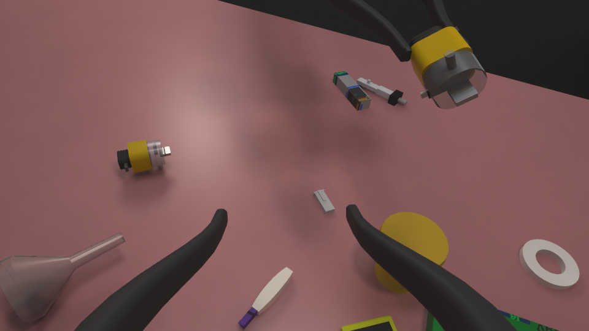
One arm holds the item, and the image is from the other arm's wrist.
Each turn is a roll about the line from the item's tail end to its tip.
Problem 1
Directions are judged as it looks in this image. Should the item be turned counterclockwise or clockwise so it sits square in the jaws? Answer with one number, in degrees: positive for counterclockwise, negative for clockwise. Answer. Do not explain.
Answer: -31

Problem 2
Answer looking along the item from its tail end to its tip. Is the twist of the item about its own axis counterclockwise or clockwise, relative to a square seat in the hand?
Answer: clockwise

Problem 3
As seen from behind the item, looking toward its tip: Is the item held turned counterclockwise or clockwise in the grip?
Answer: clockwise

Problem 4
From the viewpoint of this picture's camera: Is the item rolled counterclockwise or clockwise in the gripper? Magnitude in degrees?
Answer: 31° counterclockwise
